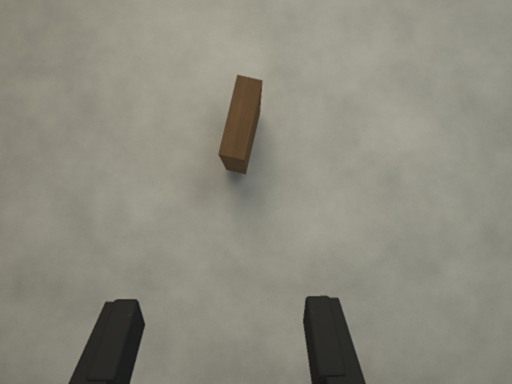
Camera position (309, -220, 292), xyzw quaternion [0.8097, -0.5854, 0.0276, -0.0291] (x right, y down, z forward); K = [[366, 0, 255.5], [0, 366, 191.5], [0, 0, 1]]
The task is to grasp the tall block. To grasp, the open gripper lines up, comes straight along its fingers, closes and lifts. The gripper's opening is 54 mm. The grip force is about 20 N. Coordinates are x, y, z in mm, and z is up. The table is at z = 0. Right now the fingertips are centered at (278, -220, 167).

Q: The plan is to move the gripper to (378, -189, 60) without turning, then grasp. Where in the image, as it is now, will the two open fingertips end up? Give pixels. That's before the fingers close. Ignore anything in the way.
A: (199, 106) and (282, 105)

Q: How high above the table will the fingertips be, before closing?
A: 60 mm

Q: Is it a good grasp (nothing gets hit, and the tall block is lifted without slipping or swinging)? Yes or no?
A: Yes
